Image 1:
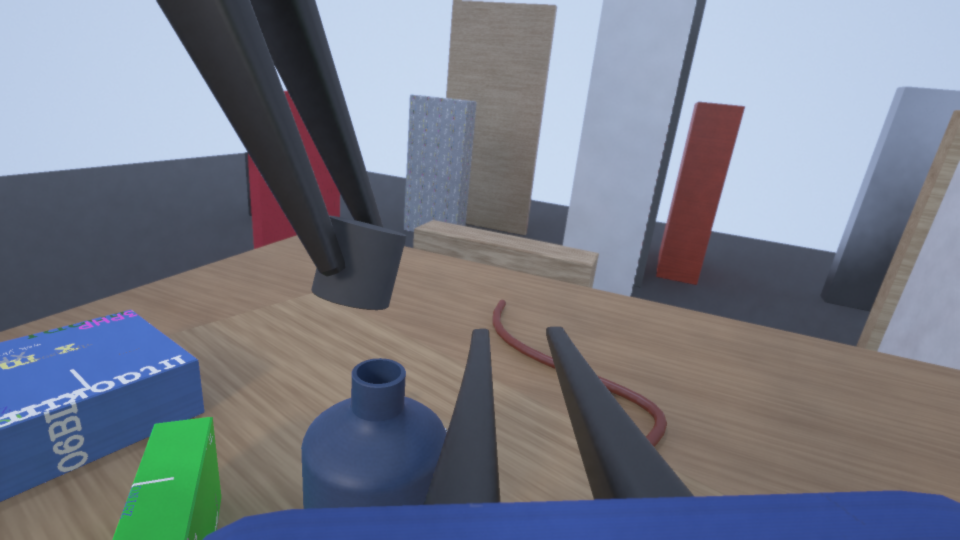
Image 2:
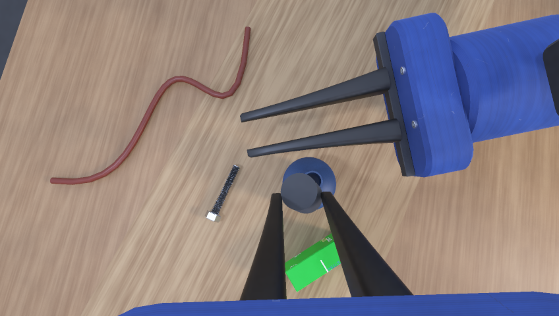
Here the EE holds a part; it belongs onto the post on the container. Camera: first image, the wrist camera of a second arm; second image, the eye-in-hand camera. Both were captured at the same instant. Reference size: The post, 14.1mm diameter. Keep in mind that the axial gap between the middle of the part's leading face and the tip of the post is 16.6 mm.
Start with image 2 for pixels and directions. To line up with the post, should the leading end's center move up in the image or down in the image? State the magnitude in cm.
Up, 1.08 cm
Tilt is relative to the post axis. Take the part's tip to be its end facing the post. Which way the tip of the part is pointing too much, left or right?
It points too much to the right.
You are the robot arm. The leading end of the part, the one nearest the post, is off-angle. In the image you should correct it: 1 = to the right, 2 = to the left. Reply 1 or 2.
2
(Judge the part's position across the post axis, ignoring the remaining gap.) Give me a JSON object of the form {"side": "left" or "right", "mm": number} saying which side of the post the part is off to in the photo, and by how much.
{"side": "left", "mm": 5.8}
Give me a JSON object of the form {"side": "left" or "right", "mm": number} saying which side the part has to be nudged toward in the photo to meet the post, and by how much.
{"side": "right", "mm": 5.8}
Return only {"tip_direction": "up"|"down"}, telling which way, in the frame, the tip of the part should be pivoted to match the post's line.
{"tip_direction": "up"}
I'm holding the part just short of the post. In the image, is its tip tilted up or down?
Down
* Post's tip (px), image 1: (379, 371)
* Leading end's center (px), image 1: (350, 298)
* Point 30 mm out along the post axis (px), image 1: (382, 264)
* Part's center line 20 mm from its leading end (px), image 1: (368, 225)
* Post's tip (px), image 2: (312, 181)
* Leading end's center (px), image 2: (306, 196)
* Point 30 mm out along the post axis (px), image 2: (318, 176)
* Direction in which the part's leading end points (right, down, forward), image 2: [0.28, 0.26, 0.92]
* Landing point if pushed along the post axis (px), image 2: (303, 197)
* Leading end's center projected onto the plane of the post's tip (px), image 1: (350, 353)
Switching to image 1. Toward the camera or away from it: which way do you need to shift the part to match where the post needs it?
Toward
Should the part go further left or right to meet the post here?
right
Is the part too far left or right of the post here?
left
